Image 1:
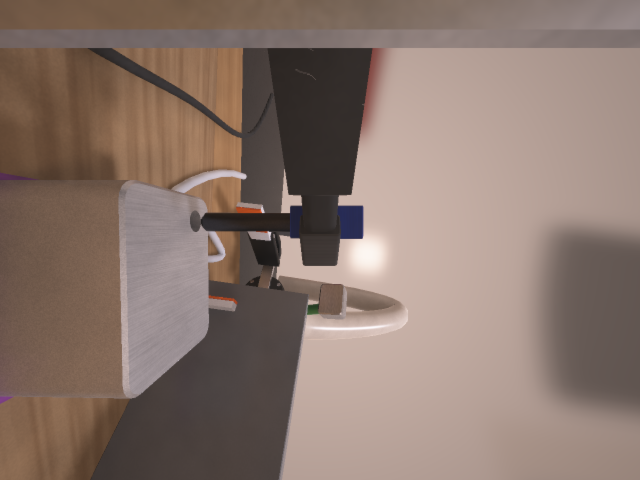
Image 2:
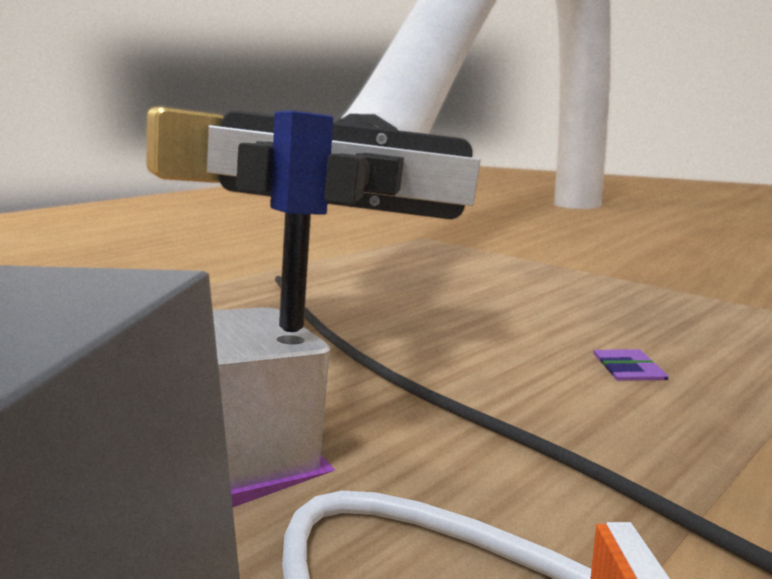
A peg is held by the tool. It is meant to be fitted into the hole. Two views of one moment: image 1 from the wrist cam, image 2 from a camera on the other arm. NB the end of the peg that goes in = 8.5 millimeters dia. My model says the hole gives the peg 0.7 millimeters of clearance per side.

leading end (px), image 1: (203, 221)
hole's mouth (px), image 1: (195, 221)
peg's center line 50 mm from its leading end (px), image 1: (313, 222)
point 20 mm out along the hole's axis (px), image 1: (239, 221)
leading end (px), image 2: (291, 330)
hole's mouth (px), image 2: (290, 339)
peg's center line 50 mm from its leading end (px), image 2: (299, 182)
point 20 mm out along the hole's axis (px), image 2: (294, 283)
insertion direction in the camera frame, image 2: [-0.10, 0.97, 0.23]
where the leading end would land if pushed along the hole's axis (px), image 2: (290, 340)
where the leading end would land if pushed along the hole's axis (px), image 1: (196, 221)
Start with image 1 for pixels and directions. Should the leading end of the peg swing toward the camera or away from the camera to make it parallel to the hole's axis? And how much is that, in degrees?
toward, 1.1°
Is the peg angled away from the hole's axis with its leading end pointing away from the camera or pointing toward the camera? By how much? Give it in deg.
away, 1.1°
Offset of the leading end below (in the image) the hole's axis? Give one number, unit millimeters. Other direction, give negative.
0
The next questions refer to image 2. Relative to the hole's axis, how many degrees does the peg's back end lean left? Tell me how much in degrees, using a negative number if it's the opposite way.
0.7
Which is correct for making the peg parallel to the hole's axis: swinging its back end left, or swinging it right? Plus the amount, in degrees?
right, 0.7°
